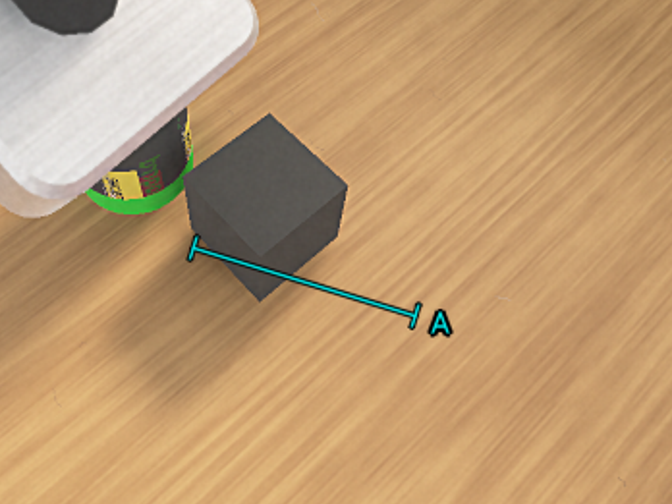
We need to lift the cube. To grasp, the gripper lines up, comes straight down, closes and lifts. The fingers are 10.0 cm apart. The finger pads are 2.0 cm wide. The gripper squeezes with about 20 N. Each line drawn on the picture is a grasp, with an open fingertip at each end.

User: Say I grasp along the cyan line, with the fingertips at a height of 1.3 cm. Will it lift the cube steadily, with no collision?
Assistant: No.
